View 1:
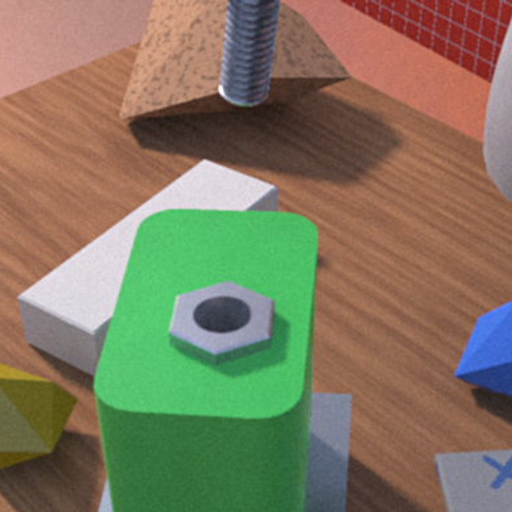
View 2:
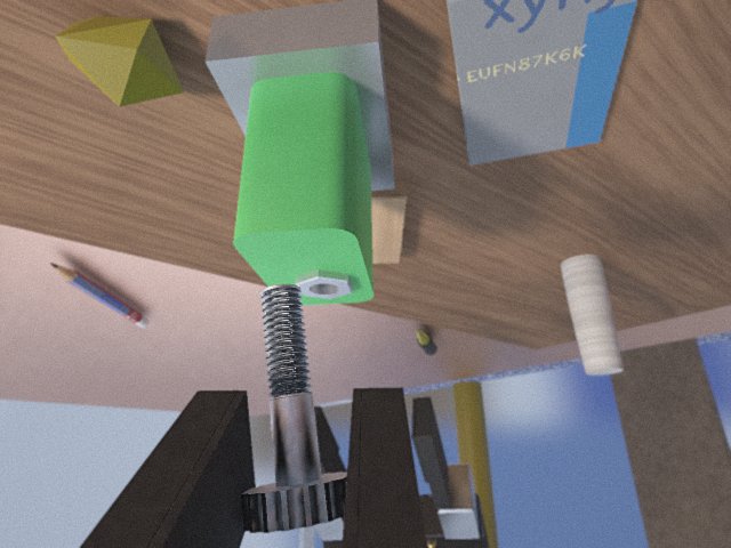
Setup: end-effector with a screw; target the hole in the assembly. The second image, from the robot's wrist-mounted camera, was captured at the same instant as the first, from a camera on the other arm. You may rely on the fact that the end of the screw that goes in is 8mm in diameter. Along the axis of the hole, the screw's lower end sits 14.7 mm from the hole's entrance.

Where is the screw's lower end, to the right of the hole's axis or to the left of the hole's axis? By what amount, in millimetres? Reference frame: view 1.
4.0 mm right
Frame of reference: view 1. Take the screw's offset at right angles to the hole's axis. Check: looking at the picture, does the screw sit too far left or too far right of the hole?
Too far right
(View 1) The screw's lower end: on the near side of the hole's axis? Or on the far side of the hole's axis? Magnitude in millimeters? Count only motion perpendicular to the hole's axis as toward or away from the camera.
37.5 mm to the far side
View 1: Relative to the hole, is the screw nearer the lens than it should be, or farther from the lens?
Farther
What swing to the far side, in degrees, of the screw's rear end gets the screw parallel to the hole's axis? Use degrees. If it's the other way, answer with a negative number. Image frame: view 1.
6
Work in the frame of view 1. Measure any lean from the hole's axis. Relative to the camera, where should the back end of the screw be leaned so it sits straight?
Away from the camera
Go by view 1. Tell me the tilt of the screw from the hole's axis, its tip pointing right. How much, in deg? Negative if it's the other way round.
-6
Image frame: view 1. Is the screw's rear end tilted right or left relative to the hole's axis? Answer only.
right
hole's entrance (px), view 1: [222, 314]
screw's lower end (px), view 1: [243, 92]
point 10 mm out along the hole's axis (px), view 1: [220, 258]
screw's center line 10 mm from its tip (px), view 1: [250, 35]
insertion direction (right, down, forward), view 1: [0.05, 0.69, 0.73]
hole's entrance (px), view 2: [324, 289]
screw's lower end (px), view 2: [280, 289]
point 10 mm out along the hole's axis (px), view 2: [323, 323]
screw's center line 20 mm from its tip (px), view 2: [290, 395]
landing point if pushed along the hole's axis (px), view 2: [285, 223]
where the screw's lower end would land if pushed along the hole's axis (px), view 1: [244, 173]
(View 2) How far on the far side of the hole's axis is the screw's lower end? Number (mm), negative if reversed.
-36.4
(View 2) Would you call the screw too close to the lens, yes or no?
Yes
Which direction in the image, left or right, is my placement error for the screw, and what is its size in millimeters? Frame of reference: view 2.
Left, 9.9 mm
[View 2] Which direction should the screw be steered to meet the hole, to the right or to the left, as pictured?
It should be steered to the right.
